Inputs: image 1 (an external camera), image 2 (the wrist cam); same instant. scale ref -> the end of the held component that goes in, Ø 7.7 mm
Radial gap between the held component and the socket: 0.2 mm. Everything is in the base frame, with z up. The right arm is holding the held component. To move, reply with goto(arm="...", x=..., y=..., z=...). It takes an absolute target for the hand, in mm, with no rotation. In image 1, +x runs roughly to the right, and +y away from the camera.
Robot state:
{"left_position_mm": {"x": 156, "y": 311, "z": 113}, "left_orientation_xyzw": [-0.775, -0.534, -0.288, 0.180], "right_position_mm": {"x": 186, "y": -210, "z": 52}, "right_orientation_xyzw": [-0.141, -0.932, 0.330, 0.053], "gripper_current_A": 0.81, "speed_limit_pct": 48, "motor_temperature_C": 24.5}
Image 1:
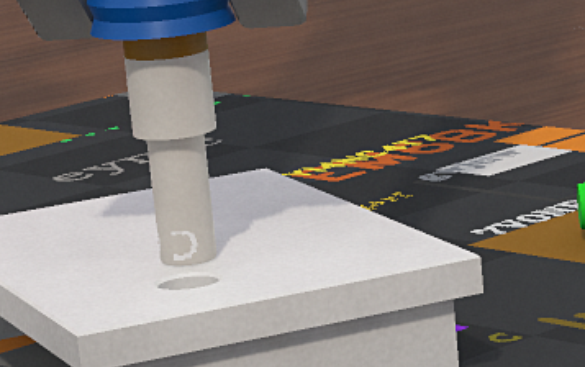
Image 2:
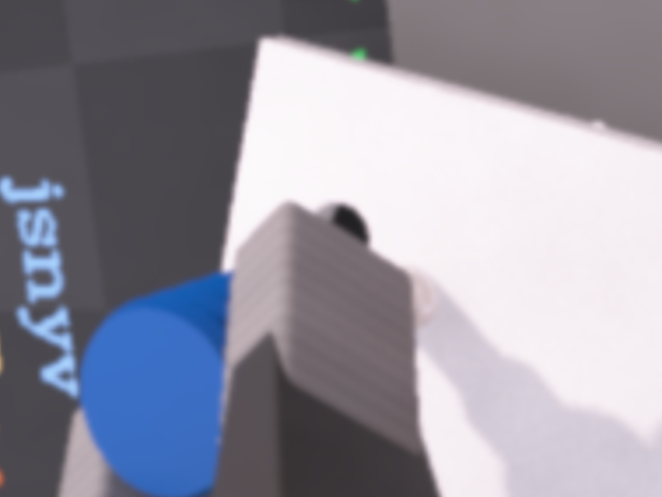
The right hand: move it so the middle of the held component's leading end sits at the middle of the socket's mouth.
goto(arm="right", x=185, y=-221, z=52)
